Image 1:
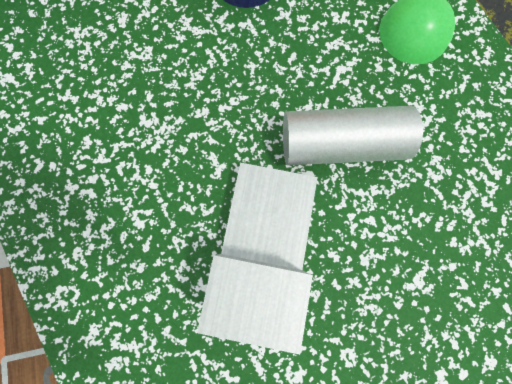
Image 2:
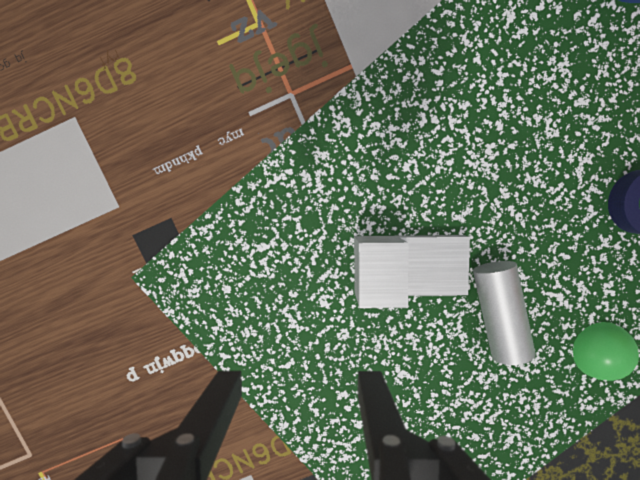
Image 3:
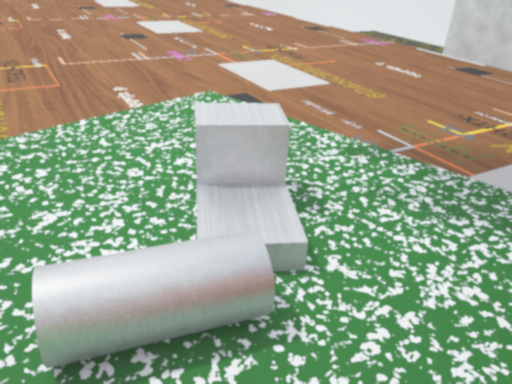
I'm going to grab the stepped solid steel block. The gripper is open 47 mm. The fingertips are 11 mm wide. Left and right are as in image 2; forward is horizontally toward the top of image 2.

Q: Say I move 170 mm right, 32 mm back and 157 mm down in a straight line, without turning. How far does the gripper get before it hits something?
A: All the way
